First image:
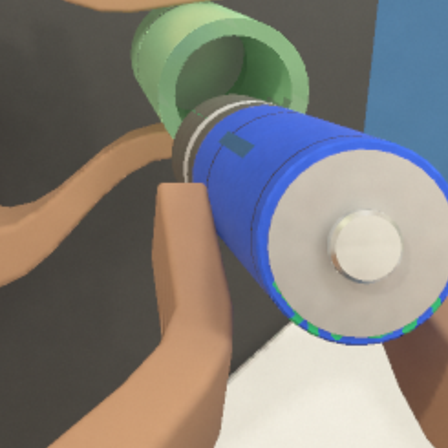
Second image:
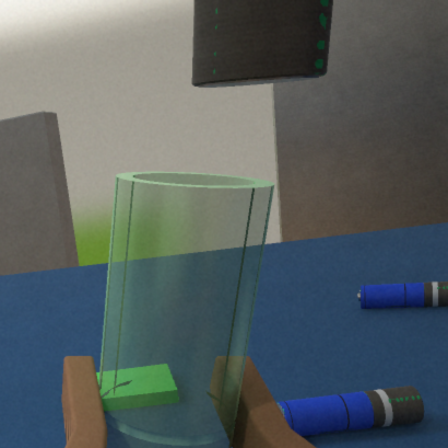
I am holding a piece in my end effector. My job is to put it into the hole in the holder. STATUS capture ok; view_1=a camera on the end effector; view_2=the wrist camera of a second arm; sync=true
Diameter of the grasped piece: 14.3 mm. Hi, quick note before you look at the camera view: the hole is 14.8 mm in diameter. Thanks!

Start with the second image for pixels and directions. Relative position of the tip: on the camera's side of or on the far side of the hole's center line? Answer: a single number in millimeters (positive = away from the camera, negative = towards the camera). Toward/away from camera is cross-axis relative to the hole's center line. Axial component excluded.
-1.1
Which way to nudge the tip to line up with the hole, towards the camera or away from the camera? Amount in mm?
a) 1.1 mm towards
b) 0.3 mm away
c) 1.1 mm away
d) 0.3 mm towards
c
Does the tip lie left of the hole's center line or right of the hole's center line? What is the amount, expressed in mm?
Right, 5.8 mm
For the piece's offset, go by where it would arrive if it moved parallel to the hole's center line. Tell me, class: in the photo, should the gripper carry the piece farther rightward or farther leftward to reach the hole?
It should carry it farther leftward.
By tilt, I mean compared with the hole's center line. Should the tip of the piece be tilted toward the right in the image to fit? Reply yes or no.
no
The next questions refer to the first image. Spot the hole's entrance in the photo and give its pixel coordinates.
(233, 93)
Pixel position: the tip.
(232, 155)
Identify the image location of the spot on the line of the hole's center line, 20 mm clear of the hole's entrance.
(266, 121)
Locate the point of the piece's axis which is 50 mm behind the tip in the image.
(362, 244)
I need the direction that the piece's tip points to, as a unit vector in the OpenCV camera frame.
[-0.03, -0.07, 1.00]
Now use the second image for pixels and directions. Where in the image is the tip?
(256, 82)
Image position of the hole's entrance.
(192, 178)
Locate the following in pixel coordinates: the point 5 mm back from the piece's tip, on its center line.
(259, 34)
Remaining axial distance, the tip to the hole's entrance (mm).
11.1 mm
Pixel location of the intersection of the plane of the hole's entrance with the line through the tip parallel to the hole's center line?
(242, 182)
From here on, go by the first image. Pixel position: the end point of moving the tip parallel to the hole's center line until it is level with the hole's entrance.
(216, 137)
